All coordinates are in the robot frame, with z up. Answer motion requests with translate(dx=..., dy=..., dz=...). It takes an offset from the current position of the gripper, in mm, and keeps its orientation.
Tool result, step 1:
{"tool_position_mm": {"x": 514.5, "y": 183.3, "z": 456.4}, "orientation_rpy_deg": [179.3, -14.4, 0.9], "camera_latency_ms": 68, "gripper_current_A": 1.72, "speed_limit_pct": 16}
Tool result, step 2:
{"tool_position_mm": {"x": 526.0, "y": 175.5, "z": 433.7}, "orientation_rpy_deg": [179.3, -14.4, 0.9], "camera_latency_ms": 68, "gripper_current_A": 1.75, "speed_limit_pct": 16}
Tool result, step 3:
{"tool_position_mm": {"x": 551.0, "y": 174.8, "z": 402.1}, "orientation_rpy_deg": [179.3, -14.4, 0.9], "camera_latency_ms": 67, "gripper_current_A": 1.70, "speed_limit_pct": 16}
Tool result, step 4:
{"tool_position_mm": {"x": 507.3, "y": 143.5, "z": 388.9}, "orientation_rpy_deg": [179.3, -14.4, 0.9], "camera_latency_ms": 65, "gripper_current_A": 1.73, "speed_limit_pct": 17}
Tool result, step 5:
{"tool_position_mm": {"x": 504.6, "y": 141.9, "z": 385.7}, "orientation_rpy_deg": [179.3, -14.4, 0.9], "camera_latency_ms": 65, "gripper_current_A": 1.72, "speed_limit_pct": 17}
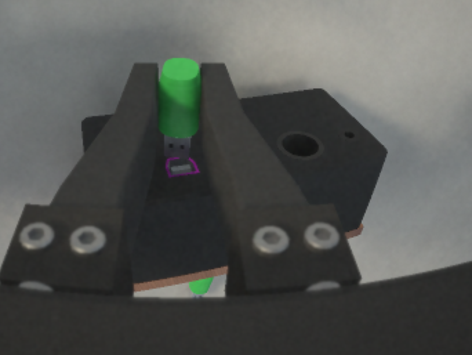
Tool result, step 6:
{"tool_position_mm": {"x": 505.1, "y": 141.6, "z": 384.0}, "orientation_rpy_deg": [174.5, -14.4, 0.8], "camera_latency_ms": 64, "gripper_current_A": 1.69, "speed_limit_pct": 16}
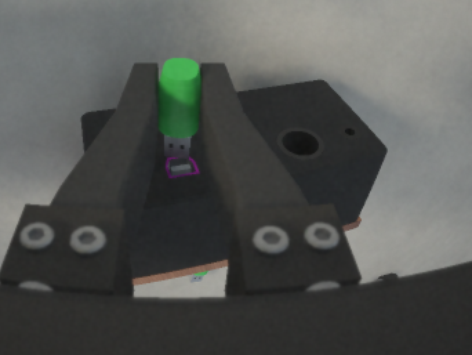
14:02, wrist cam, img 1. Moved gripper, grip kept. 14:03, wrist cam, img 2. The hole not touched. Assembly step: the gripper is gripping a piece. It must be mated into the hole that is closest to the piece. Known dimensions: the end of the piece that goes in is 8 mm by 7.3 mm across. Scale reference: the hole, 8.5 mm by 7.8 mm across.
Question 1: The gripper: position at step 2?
{"x": 526.0, "y": 175.5, "z": 433.7}
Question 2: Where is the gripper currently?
{"x": 505.1, "y": 141.6, "z": 384.0}
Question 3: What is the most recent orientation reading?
[174.5, -14.4, 0.8]
